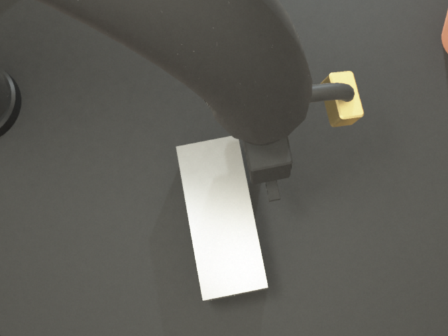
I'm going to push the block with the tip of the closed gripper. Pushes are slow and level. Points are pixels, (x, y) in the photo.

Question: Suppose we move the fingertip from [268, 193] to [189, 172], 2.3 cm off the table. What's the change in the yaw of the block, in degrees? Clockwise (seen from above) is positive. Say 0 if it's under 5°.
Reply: -35
